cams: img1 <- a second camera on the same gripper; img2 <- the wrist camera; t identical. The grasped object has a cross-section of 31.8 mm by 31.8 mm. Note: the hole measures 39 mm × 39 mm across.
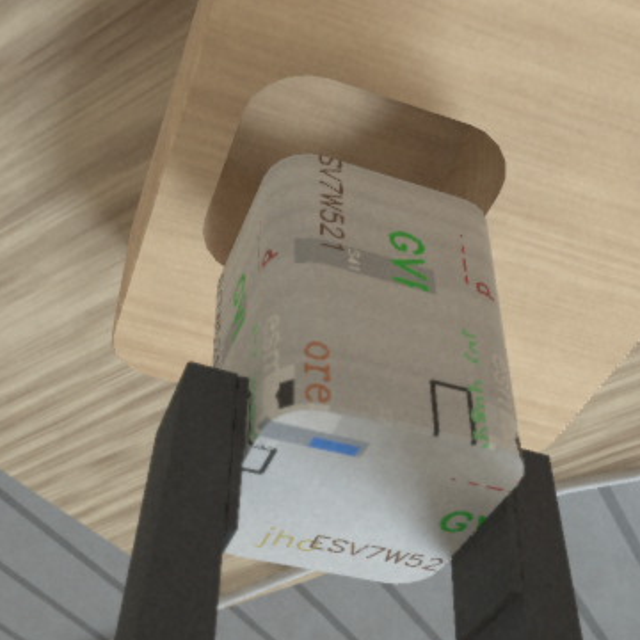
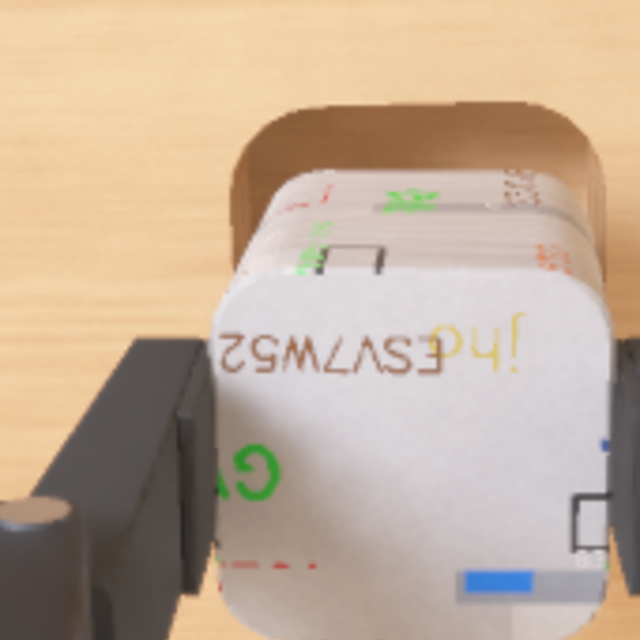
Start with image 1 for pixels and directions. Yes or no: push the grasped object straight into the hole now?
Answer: Yes. It's lined up and straight, so guide it straight in.

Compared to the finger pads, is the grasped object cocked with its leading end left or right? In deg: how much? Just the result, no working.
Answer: left, 2°
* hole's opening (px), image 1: (350, 206)
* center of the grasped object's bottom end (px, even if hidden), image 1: (348, 258)
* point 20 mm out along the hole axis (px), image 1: (349, 303)
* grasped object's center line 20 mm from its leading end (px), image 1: (353, 367)
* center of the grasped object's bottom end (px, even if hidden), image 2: (426, 328)
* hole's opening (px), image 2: (420, 288)
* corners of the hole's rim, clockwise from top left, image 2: (225, 109), (604, 98), (607, 459), (243, 469)
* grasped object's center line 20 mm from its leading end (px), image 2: (420, 386)
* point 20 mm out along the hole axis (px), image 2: (420, 339)
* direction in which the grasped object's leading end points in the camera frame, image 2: [0.03, -0.16, 0.99]
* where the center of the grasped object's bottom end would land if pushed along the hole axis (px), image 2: (426, 297)
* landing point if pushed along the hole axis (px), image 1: (349, 200)

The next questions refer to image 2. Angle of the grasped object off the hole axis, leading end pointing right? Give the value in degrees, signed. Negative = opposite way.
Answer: 2

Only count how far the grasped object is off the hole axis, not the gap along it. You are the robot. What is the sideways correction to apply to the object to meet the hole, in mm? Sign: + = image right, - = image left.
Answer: -0.6 mm

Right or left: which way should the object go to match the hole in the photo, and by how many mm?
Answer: Left, 0.6 mm
